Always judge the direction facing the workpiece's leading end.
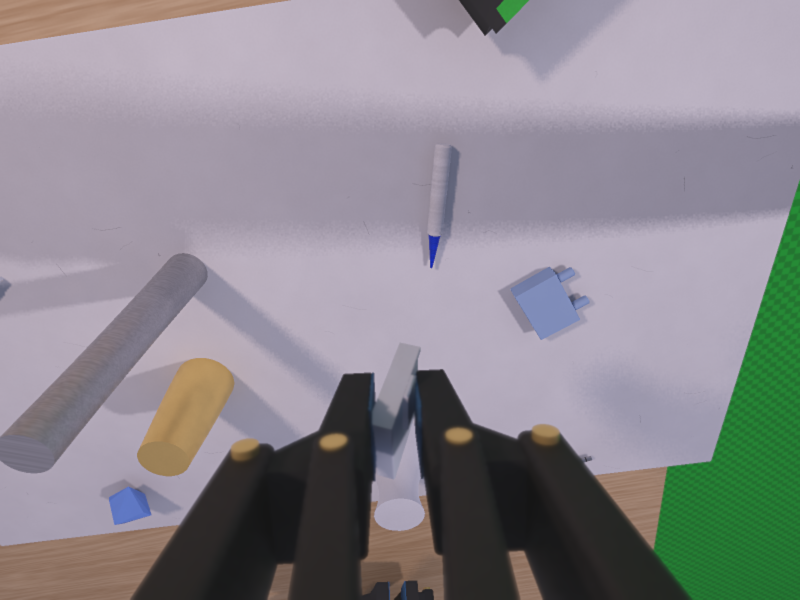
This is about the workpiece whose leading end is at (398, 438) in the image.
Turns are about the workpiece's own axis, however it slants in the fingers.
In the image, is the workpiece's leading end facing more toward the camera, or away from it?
Away
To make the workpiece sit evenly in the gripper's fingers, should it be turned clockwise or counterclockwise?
Clockwise
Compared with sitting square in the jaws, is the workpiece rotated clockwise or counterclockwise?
Counterclockwise
